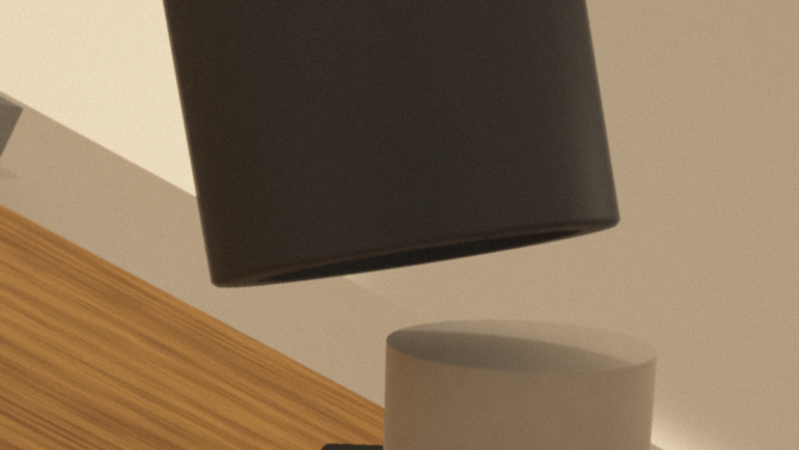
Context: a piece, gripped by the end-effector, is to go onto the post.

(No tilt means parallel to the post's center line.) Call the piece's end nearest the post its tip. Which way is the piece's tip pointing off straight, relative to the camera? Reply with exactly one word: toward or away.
toward

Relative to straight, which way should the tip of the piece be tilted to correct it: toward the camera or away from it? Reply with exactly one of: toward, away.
away

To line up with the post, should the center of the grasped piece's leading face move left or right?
right

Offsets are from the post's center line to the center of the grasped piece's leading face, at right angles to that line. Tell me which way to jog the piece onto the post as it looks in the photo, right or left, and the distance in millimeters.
Right, 9.0 millimeters

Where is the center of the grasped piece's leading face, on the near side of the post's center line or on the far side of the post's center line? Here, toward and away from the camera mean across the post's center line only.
near side

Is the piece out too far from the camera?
No

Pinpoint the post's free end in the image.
(522, 341)

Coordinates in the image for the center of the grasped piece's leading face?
(423, 257)

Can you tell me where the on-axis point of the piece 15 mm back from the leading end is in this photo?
(393, 76)

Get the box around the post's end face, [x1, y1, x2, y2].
[386, 319, 656, 372]

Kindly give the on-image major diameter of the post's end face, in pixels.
271

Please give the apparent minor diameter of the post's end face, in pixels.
52

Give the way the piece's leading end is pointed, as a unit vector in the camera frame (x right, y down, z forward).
[0.16, 0.99, 0.03]

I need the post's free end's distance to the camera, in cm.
7.7 cm

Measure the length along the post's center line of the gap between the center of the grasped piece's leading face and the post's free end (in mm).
8.4

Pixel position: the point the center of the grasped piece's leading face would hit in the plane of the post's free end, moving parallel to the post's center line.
(420, 355)
